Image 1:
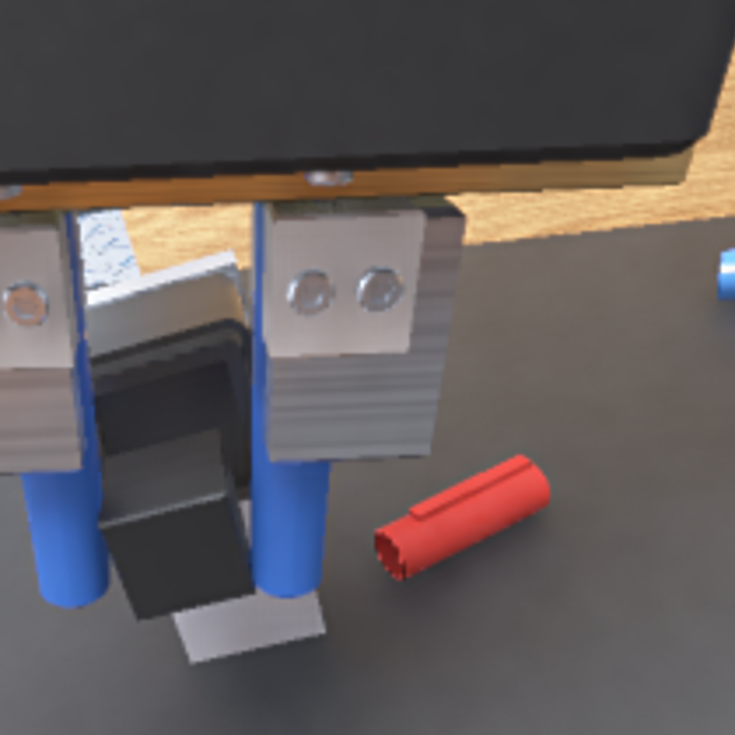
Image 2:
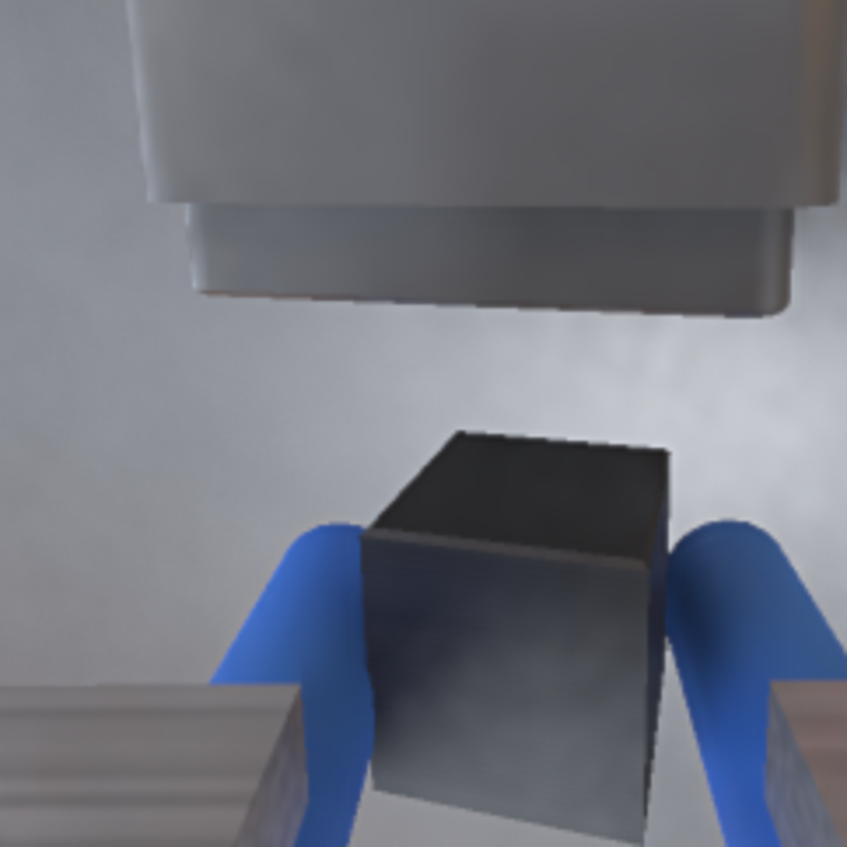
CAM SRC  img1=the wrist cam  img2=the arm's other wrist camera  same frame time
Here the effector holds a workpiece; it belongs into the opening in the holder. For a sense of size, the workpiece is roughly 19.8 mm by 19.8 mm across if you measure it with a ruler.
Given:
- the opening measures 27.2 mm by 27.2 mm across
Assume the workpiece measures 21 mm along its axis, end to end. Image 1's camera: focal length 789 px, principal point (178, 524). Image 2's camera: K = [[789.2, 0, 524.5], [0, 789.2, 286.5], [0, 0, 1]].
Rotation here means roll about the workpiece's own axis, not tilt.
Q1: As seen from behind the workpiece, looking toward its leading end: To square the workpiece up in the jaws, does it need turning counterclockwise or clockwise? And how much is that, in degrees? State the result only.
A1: Clockwise, 14 degrees

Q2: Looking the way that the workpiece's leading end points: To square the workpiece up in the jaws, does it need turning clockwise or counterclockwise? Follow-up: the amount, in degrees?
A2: Clockwise, 14 degrees

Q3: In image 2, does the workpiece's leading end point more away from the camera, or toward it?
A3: Toward

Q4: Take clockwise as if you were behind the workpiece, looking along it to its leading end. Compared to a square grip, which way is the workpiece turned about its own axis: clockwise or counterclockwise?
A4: Counterclockwise
